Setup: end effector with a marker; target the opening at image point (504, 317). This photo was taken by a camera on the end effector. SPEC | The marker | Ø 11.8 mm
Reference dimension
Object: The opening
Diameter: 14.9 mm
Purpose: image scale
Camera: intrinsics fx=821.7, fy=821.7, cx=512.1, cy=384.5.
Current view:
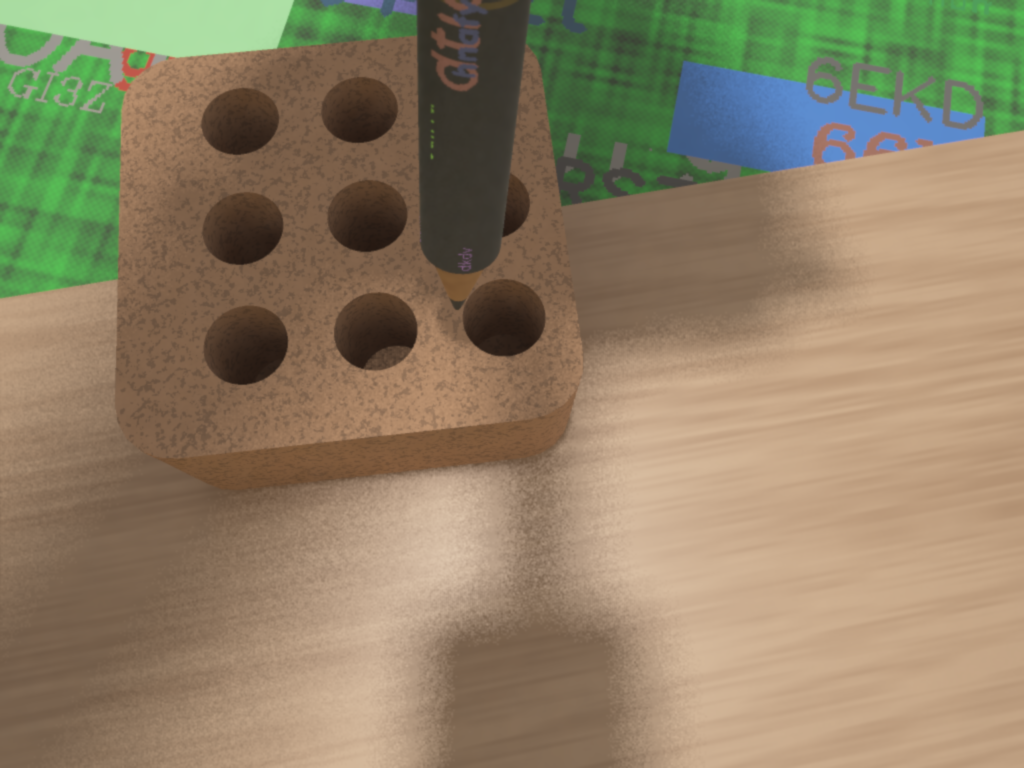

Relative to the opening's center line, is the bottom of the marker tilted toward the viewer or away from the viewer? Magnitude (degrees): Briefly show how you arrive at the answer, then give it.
Bottom at (457, 307)
50 mm back along its center line: (470, 53)
If it were straight, that would be at (430, 127)
The difference has a component of 78.5 px away from the viewer
At about 7.95 px/mm, that's 78.5 / 7.95 = 9.9 mm
Its top leans asin(9.9 / 50) = 11° that way, so its bottom points toward the viewer
Answer: 11° toward
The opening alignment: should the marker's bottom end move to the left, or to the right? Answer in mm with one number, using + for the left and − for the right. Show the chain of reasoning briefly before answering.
Bottom at (457, 307), opening at (504, 317)
Gap along the axis ≈ 12.4 mm
Pushed straight in, it lands at (461, 333)
Its miss has a component of 44.1 px to the left
Scale that way ≈ 5.61 px/mm
Offset = 44.1 / 5.61 = 7.9 mm
Answer: -7.9
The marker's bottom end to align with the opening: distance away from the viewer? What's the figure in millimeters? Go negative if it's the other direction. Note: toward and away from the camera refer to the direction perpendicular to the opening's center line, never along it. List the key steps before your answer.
Bottom at (457, 307), opening at (504, 317)
Gap along the axis ≈ 12.4 mm
Pushed straight in, it lands at (461, 333)
Its miss has a component of 12.8 px toward the viewer
Scale that way ≈ 5.26 px/mm
Offset = 12.8 / 5.26 = 2.4 mm
Answer: 2.4
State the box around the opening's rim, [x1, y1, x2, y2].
[462, 279, 545, 356]
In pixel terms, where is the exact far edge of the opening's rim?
(500, 279)
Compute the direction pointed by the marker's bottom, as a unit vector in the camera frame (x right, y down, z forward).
[-0.09, 0.48, 0.88]
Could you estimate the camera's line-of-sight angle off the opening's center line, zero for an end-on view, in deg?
21
